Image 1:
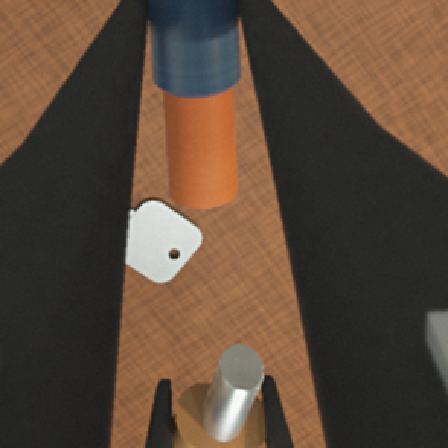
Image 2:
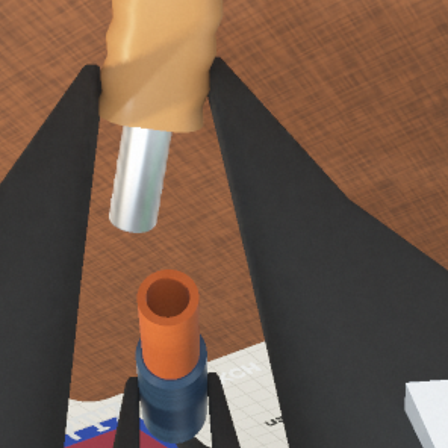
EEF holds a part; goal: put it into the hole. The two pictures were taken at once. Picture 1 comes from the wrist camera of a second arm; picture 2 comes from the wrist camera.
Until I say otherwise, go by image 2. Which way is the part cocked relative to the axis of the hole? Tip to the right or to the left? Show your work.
Tip at [132, 220]
30 mm back along its center line: [161, 46]
If it were straight, that would be at [119, 86]
The difference has a component of 44.8 px to the right
At about 6.73 px/mm, that's 44.8 / 6.73 = 6.7 mm
Its tail end leans asin(6.7 / 30) = 13° that way, so its tip points to the left
=> left
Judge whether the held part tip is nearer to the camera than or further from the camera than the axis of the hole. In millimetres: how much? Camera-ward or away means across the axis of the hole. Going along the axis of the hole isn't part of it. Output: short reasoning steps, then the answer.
Image 2: tip at [132, 220], hole at [167, 296]
Image 1: tip at [241, 367], hole at [203, 189]
Let g be the gap along the axis, d the offset away from image 2's camera, and s the offset to the right in image 2
s ≈ -5.2 mm
In image 2 it looks 11.9 mm out along the axis: 0.53 g + 0.85 d + 0.03 s = 11.9
In image 1 it looks 29.0 mm out along the axis: 0.86 g - 0.5 d - 0.02 s = 29.0
Solving: g = 30.7 mm, d = -5.0 mm
=> 5.0 mm nearer
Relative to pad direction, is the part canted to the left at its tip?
yes
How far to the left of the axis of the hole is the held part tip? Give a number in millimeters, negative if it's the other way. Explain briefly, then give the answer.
Tip at [132, 220], hole at [167, 296]
Gap along the axis ≈ 30.5 mm
Pushed straight in, it lands at [142, 323]
Its miss has a component of 27.5 px to the left
Scale that way ≈ 5.26 px/mm
Offset = 27.5 / 5.26 = 5.2 mm
=> 5.2
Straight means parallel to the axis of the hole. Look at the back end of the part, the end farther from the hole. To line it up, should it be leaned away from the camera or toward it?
Toward it
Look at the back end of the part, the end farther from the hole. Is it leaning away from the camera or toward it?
Away
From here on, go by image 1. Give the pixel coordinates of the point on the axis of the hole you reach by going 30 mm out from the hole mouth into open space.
[211, 343]
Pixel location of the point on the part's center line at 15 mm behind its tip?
[225, 408]
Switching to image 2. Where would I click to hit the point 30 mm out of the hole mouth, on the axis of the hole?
[161, 195]
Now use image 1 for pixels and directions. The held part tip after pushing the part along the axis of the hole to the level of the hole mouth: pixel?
[234, 204]
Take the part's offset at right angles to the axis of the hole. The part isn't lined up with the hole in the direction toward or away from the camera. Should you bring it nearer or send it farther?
Farther
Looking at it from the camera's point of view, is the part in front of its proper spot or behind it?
front
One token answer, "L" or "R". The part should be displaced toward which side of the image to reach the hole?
L
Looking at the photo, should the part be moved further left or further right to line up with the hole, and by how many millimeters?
Further left, 5.1 mm
